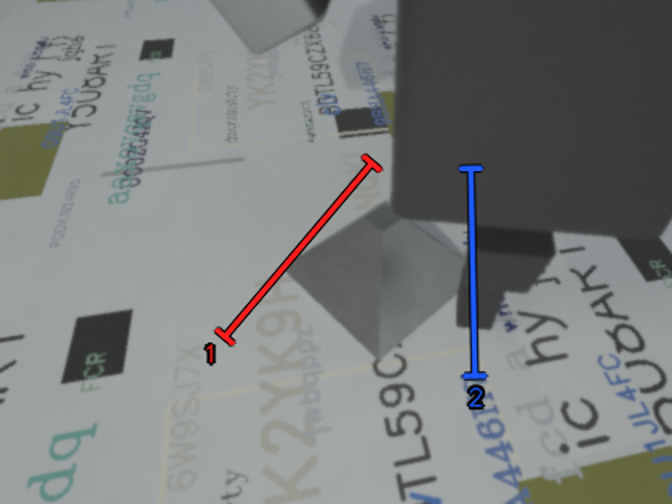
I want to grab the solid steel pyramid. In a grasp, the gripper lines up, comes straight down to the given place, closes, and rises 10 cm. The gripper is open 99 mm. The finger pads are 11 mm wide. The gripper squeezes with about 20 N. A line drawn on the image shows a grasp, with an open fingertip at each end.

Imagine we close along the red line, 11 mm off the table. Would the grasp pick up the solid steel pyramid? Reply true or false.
false
